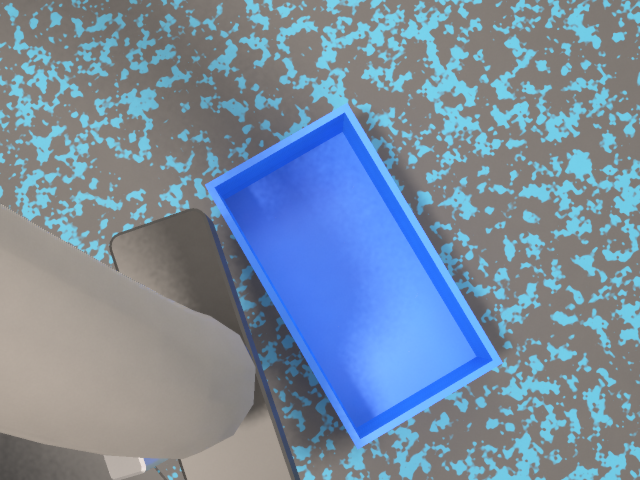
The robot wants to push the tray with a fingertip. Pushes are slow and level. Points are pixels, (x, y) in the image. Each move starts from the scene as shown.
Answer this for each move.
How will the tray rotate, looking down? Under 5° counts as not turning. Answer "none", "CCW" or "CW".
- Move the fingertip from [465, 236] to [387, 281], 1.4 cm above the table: CW
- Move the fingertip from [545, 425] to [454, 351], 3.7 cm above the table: none
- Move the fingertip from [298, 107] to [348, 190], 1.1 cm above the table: CW
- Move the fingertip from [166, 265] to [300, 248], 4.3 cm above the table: CW
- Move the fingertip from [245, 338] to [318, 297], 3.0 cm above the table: none
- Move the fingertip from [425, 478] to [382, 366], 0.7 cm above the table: none
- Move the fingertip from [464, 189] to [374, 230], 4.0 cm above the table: CCW
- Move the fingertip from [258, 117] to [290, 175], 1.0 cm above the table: none
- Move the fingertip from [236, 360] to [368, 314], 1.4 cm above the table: CCW
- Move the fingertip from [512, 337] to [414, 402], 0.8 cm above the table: CW
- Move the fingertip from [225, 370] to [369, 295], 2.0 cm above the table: CCW
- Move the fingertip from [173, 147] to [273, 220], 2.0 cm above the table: none
